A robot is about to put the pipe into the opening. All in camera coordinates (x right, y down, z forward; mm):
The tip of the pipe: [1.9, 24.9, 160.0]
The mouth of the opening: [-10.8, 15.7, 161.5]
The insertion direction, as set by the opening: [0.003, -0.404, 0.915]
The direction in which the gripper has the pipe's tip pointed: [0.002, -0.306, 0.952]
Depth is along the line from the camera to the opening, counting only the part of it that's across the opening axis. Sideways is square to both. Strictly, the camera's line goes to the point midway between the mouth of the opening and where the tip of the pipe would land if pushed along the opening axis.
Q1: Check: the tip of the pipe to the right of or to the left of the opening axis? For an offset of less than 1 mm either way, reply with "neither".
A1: right
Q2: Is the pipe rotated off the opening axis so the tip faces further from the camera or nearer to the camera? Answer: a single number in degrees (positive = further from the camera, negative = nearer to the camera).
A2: 6.0
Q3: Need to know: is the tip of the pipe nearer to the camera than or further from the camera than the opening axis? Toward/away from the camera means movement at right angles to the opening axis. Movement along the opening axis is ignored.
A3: further
